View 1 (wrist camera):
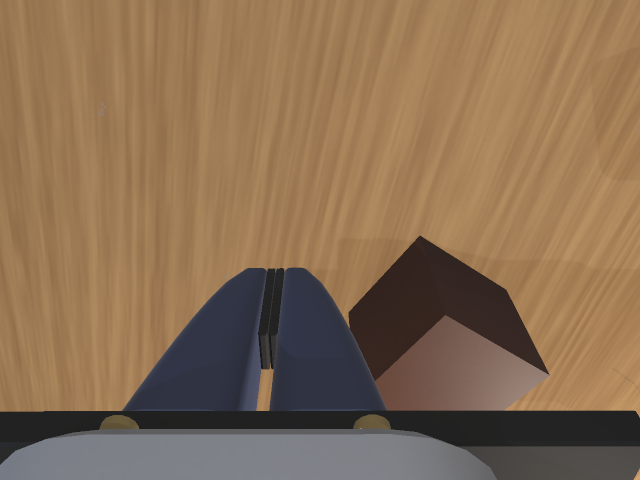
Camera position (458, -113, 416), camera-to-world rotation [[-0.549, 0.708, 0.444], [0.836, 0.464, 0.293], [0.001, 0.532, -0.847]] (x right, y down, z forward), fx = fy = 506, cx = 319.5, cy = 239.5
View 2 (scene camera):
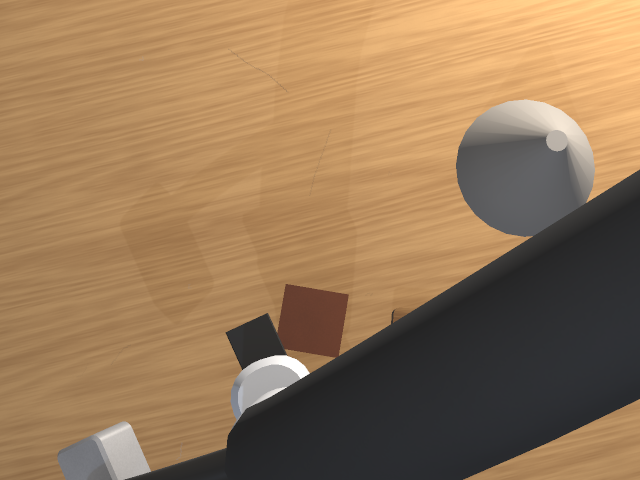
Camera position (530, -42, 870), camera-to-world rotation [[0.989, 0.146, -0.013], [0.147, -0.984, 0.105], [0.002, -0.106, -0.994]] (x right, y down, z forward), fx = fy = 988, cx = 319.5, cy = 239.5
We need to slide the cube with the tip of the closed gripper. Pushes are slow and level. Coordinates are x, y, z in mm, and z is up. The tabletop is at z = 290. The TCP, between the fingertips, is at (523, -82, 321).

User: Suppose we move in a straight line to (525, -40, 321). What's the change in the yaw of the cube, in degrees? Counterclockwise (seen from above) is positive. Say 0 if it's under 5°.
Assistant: 0

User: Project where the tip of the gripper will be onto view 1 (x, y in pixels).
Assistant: (416, 360)

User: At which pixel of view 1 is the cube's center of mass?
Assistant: (437, 340)

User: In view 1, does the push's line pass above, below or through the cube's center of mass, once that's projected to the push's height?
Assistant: Through it

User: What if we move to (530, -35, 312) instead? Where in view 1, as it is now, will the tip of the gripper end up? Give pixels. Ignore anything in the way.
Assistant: (413, 355)

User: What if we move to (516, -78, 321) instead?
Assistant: (308, 271)
